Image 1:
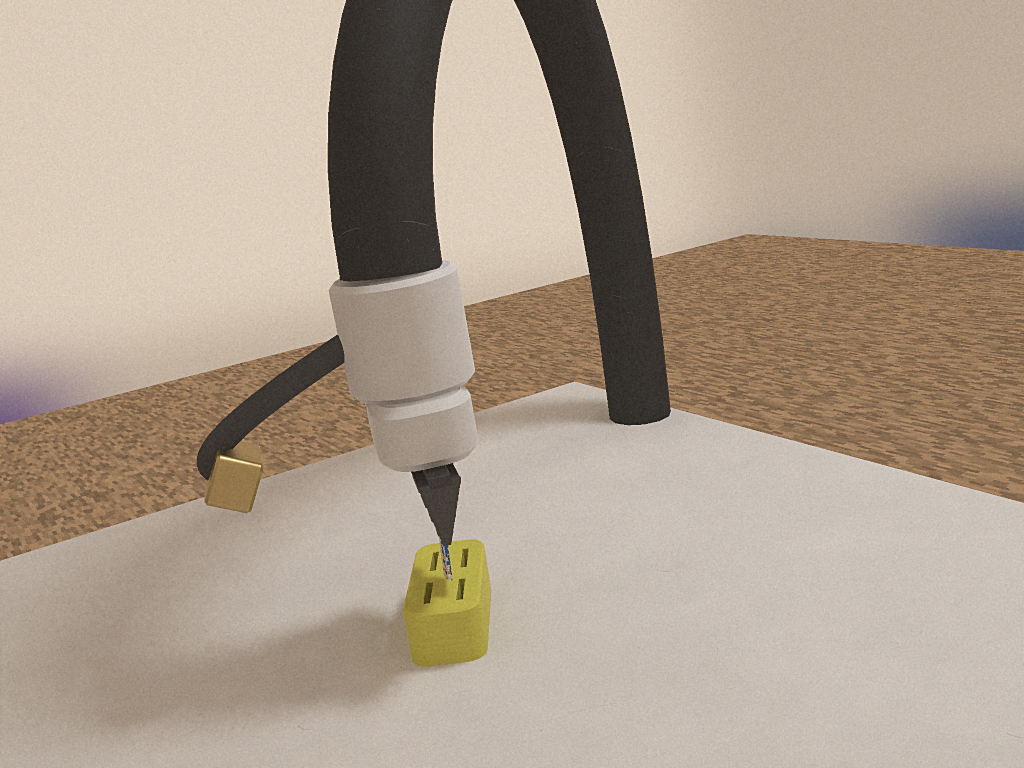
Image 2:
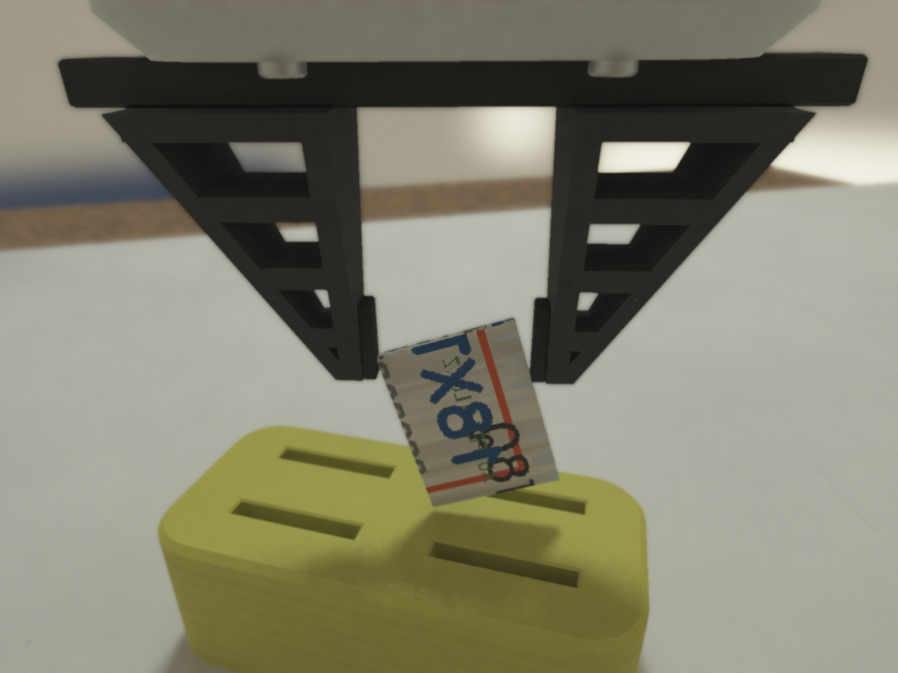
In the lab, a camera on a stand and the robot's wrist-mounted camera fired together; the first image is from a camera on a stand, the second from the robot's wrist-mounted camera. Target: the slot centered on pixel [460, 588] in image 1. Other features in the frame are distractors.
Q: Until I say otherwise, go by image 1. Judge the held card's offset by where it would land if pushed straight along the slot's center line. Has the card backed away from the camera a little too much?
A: Yes
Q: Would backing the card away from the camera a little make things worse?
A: Yes
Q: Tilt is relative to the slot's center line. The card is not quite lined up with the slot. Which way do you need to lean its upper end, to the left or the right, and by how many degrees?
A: To the left, 1.7°
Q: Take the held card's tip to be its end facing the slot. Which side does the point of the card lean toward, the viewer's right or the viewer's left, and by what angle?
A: The viewer's left, 1.7°
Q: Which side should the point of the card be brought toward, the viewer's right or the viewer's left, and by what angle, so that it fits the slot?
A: The viewer's right, 1.7°
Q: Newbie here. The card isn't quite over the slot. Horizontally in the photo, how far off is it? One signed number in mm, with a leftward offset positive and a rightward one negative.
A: +5.6 mm
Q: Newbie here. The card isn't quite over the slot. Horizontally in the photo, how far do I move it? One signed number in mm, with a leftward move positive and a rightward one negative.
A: -5.6 mm
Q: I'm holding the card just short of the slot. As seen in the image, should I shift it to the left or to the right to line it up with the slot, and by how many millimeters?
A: To the right, 5.6 mm
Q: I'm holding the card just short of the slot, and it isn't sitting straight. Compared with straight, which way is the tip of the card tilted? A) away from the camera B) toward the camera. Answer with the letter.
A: B
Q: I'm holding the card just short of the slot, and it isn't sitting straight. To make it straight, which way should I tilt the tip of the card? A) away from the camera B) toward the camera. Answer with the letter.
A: A
